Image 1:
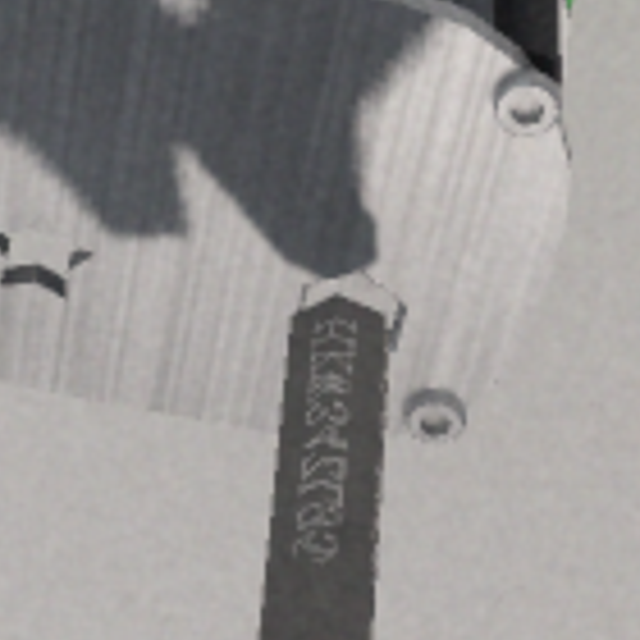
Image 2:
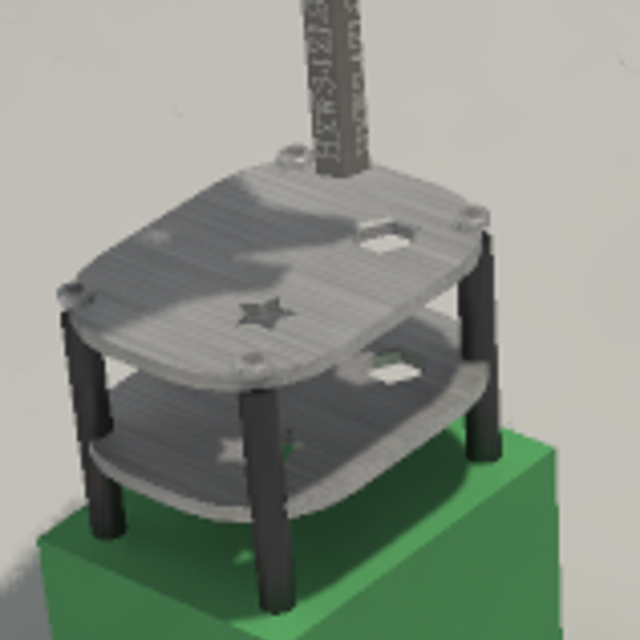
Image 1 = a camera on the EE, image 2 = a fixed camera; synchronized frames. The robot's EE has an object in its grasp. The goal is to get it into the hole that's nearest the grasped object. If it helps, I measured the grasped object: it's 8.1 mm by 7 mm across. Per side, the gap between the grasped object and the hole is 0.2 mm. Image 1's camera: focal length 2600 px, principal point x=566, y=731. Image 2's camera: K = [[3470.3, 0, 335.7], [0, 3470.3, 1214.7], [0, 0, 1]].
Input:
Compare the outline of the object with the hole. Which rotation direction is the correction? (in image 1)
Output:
Clockwise
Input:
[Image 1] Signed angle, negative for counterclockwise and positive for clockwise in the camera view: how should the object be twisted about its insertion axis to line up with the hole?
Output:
15°
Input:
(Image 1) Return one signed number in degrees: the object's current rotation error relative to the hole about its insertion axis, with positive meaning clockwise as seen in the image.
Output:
-15
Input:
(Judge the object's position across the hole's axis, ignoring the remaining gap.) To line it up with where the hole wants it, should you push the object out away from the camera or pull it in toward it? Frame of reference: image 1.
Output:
Push out
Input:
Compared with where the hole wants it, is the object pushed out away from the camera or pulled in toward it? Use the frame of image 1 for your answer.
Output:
Pulled in
